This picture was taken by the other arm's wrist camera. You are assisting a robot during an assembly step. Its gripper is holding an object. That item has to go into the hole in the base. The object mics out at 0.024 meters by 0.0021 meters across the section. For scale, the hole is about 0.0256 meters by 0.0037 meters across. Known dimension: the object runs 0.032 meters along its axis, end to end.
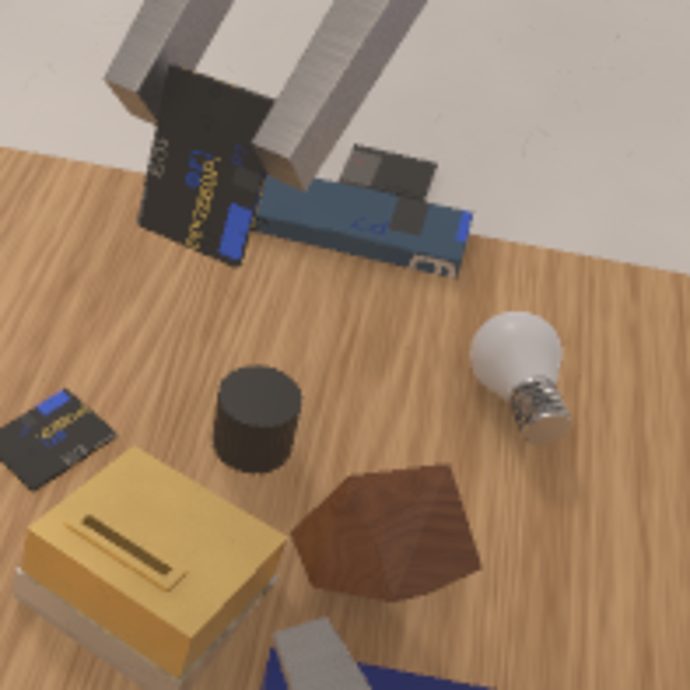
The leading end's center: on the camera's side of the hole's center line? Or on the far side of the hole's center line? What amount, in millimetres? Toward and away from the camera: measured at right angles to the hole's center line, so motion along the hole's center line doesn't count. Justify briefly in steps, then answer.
Leading end at (187, 245), hole at (126, 544)
Gap along the axis ≈ 82.2 mm
Pushed straight in, it lands at (123, 538)
Its miss has a component of 5.4 px away from the camera
Scale that way ≈ 2.88 px/mm
Offset = 5.4 / 2.88 = 1.9 mm
Final answer: 1.9 mm to the far side
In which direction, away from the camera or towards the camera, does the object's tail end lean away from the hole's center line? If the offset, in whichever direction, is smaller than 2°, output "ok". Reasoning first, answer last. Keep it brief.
Leading end at (187, 245)
30 mm back along its center line: (223, 94)
If it were straight, that would be at (219, 99)
The difference has a component of 7.1 px away from the camera
At about 2.03 px/mm, that's 7.1 / 2.03 = 3.5 mm
Its tail end leans asin(3.5 / 30) = 7° that way, so its leading end points towards the camera
Final answer: Away
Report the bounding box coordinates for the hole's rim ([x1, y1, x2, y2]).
[80, 514, 173, 576]
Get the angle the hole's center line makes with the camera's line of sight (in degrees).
45
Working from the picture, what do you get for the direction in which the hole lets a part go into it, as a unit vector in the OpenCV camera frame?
[-0.13, 0.77, 0.62]
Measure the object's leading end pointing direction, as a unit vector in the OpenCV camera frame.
[-0.17, 0.83, 0.53]
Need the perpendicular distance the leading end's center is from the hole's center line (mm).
2.1
